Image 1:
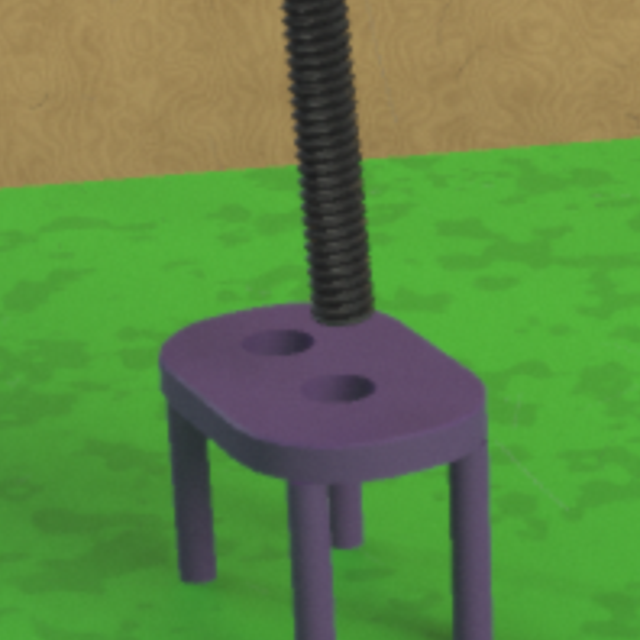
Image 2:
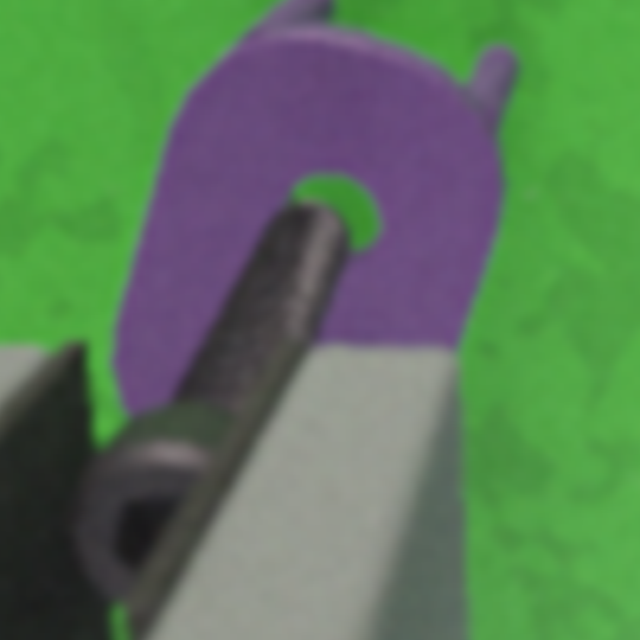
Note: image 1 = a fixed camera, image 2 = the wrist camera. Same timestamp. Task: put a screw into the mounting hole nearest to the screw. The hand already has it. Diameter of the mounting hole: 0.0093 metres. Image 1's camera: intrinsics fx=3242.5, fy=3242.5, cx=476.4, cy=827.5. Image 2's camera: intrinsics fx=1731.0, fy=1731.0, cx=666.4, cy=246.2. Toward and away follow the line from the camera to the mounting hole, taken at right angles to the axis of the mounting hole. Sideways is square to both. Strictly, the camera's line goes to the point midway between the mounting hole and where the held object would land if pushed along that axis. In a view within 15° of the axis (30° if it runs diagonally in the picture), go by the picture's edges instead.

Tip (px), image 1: [343, 315]
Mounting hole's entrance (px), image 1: [337, 388]
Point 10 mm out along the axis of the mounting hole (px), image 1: [334, 310]
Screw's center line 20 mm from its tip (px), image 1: [328, 153]
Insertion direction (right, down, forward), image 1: [0.02, 0.87, 0.50]
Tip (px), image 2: [309, 238]
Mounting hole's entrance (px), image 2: [330, 221]
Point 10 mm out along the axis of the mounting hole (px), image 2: [311, 254]
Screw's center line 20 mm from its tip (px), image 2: [268, 324]
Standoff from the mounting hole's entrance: 10 mm
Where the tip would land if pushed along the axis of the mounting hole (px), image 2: [328, 207]
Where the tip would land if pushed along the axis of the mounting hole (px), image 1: [346, 390]

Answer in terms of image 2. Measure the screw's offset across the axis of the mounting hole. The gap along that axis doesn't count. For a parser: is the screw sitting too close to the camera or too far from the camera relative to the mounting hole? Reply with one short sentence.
It is too close to the camera.

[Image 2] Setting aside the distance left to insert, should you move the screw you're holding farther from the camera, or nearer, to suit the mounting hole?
Farther

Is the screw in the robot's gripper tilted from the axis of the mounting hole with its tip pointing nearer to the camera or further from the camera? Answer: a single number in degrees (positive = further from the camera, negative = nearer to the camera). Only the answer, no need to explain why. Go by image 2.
-1.0

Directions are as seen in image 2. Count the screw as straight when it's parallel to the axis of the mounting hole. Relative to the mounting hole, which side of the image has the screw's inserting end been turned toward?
Left

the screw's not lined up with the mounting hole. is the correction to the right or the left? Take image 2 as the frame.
to the right
